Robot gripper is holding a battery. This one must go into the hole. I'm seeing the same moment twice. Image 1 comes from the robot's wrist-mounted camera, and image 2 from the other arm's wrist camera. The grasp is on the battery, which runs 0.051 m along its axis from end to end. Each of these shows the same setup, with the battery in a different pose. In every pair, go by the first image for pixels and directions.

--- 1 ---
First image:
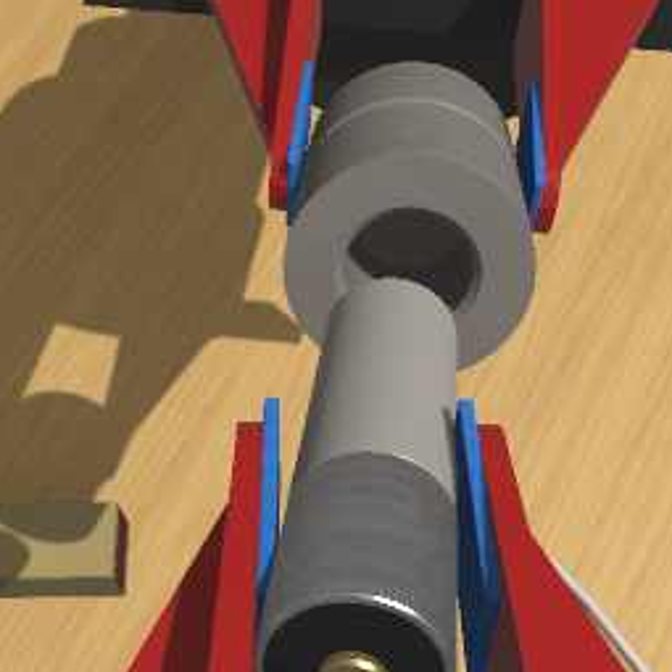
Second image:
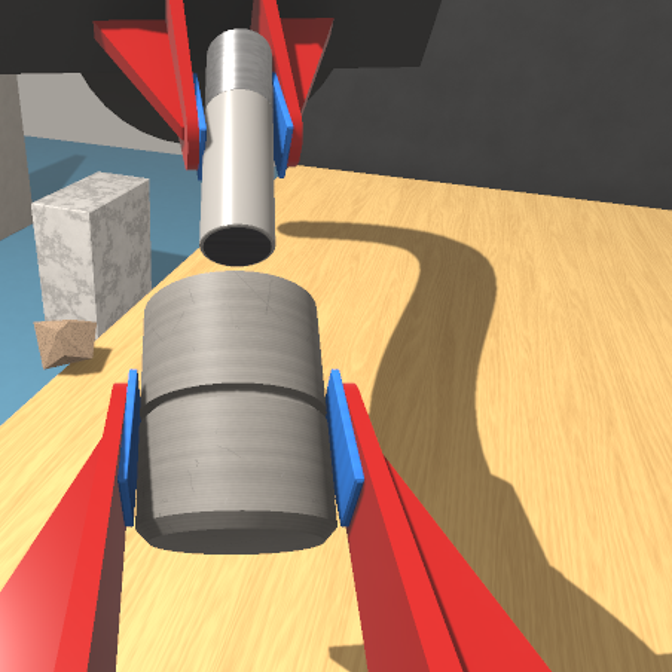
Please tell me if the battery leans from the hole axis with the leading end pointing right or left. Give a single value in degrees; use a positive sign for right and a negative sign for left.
+1.9
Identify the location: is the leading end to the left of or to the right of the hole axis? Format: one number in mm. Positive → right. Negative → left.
-1.8
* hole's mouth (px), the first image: [407, 275]

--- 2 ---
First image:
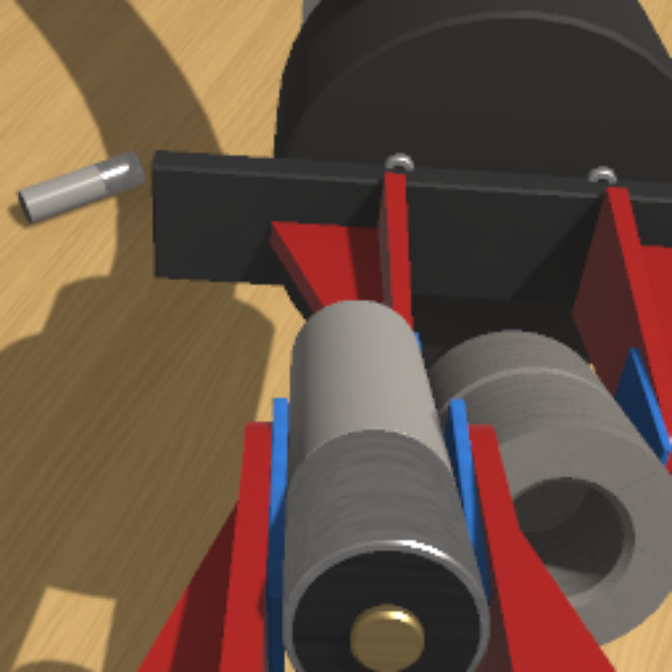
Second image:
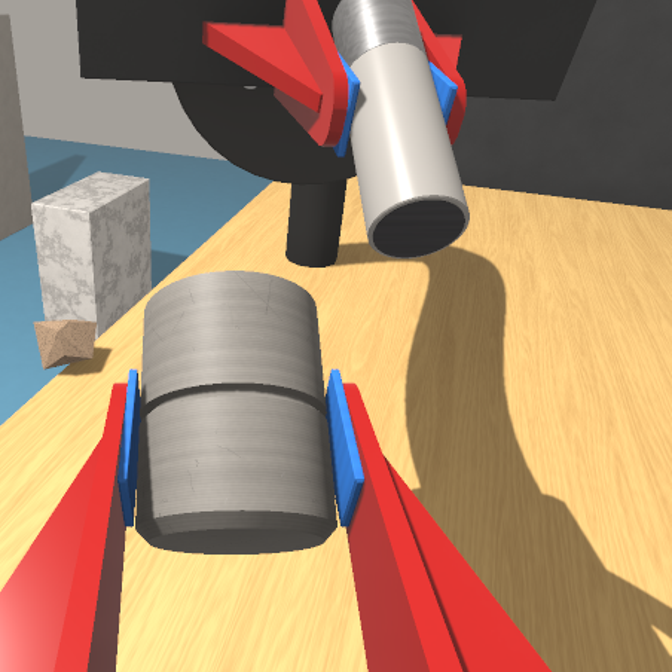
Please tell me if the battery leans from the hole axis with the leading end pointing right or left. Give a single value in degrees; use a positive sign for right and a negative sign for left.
+1.0
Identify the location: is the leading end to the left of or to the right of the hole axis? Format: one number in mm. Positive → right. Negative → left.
-15.5
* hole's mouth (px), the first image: [559, 545]

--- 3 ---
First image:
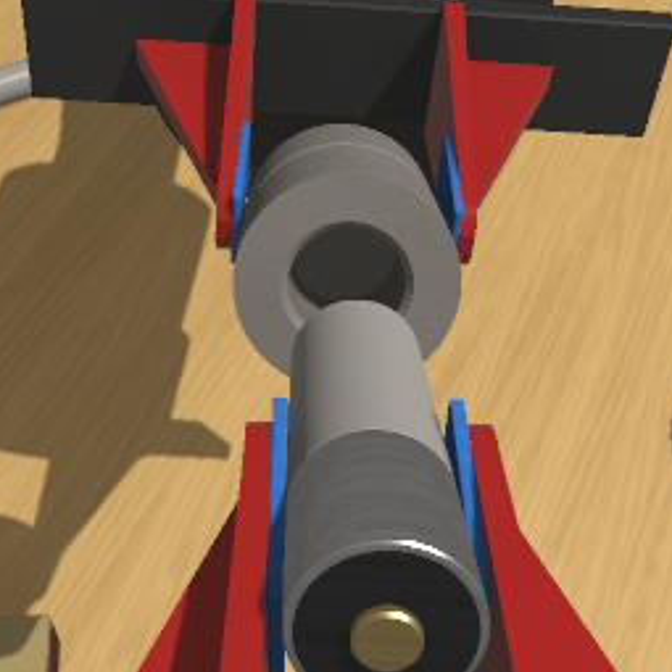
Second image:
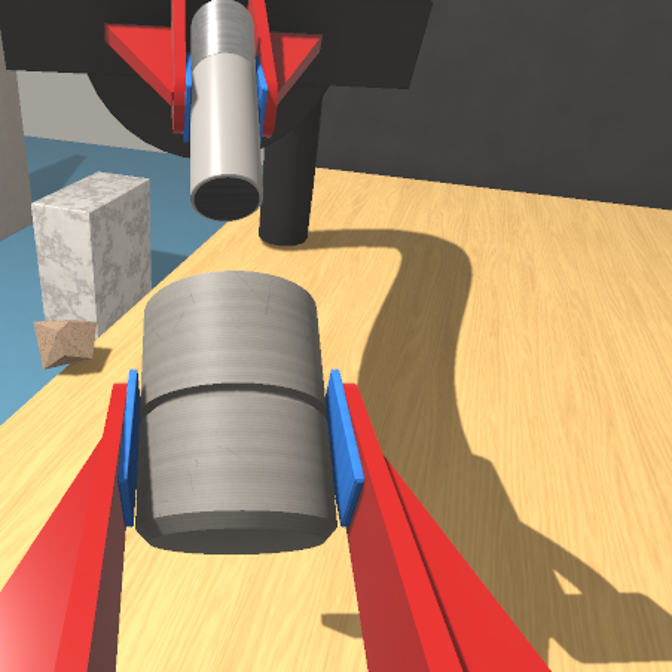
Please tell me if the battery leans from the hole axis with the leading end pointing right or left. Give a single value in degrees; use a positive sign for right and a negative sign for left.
0.0
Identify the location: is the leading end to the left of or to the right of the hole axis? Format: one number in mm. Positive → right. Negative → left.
0.0
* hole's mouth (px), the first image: [346, 286]

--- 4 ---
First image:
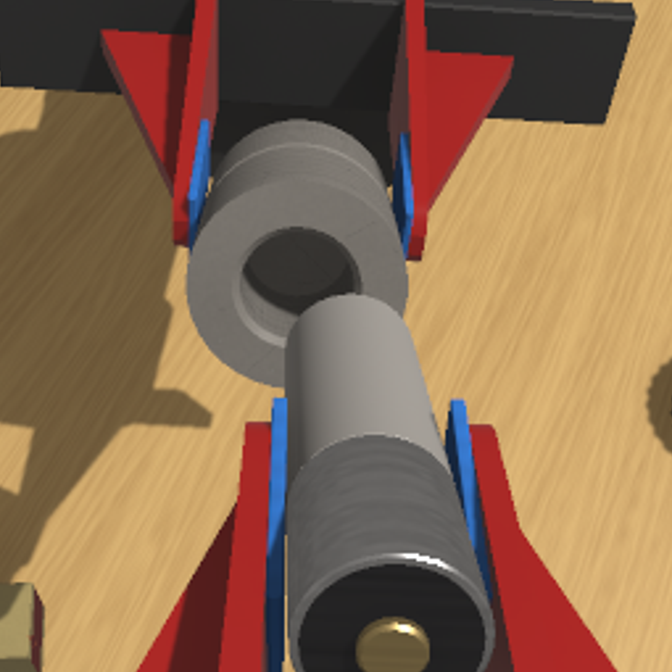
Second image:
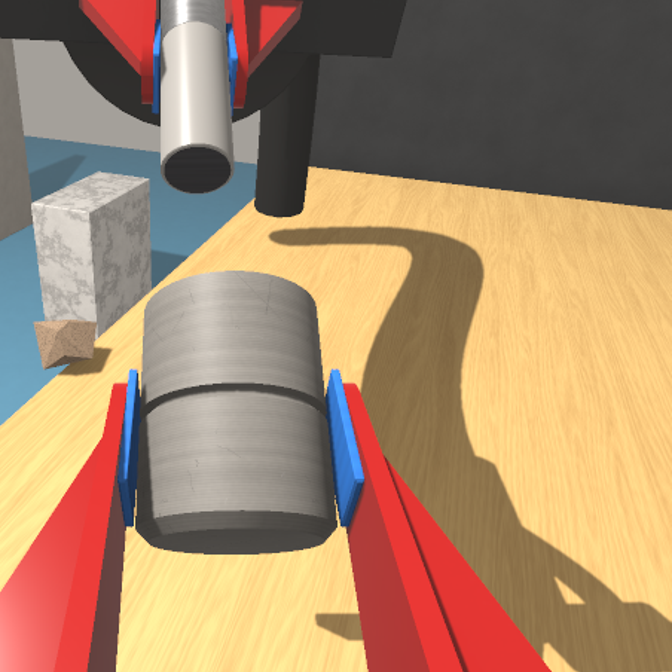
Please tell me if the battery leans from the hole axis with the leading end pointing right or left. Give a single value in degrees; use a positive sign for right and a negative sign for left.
-1.3
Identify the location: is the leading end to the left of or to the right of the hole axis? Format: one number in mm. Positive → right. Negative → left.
+6.1
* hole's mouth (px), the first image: [296, 289]

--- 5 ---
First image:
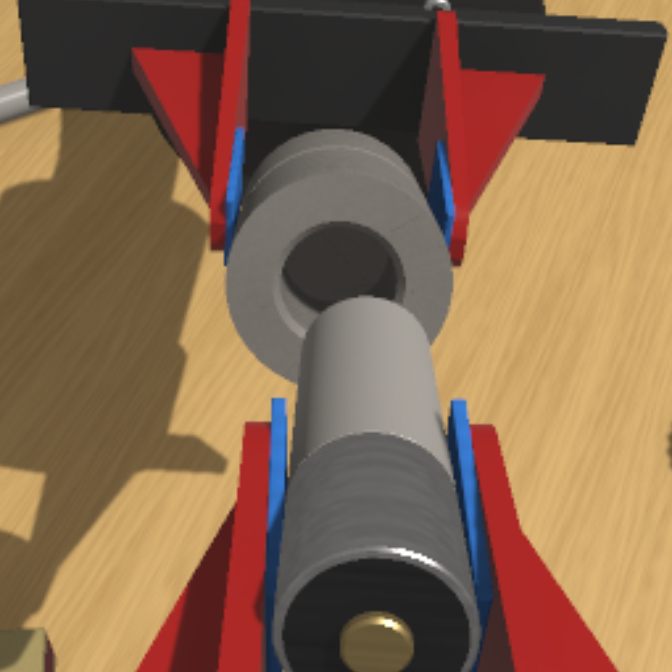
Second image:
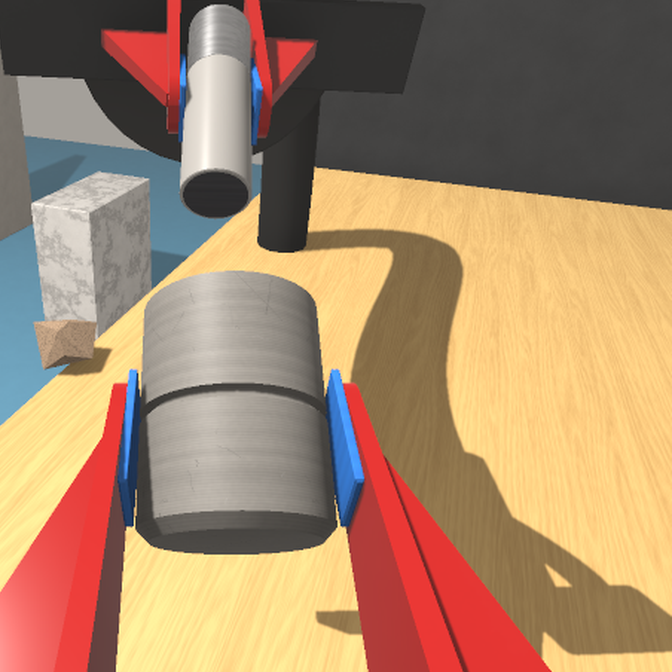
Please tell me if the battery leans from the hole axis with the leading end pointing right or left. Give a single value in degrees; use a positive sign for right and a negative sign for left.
+2.4
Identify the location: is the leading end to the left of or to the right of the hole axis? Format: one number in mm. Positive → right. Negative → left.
+2.1
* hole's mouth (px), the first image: [338, 286]

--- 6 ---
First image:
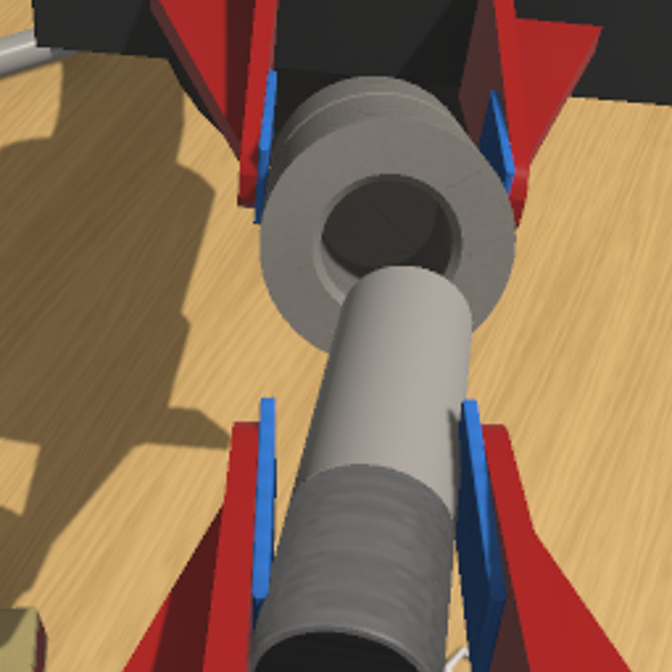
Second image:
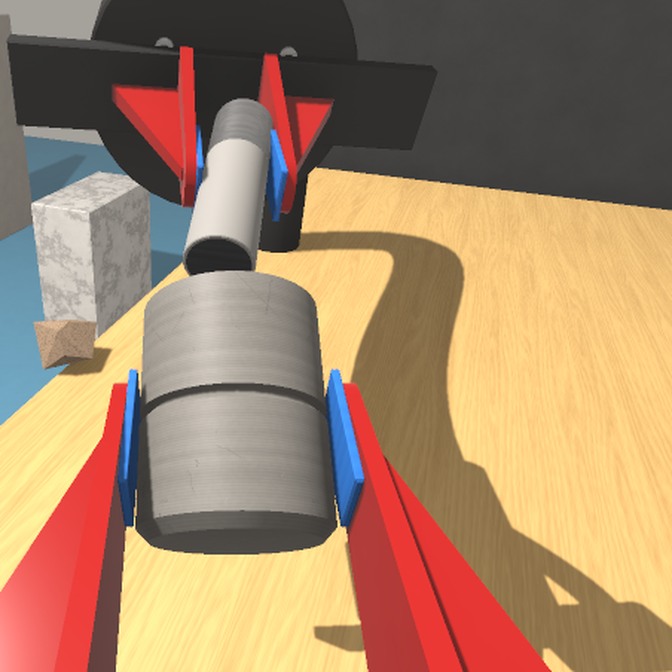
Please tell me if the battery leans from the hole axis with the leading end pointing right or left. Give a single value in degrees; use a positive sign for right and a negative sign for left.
+12.6
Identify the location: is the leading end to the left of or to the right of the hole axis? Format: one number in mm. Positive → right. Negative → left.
0.0
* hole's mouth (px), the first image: [387, 247]
